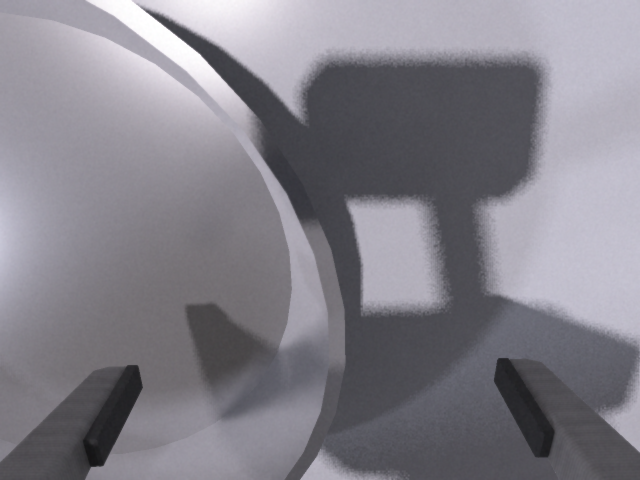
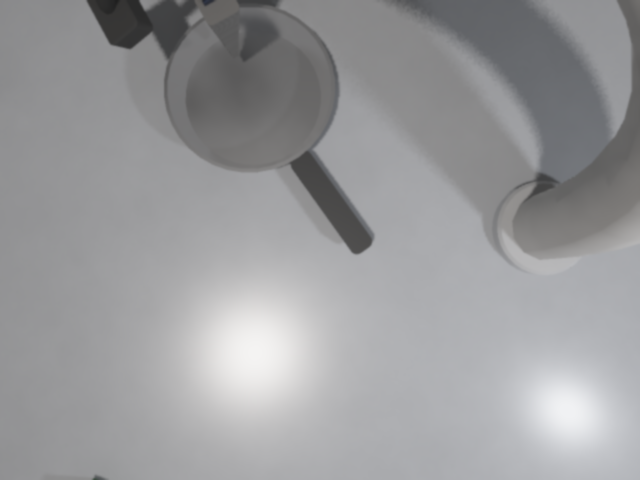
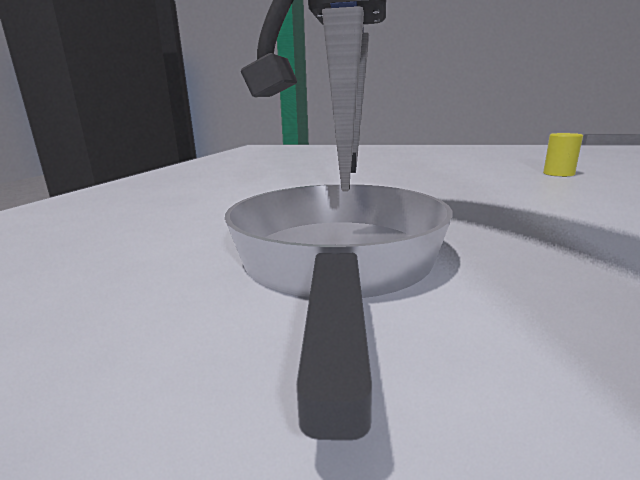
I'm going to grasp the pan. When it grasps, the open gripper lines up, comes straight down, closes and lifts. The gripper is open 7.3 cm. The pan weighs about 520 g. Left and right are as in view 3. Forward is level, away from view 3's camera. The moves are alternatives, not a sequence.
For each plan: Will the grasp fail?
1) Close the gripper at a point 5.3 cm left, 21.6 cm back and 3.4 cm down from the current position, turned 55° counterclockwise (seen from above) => Yes.
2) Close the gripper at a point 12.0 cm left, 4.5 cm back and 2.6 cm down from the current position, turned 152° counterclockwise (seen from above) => Yes.
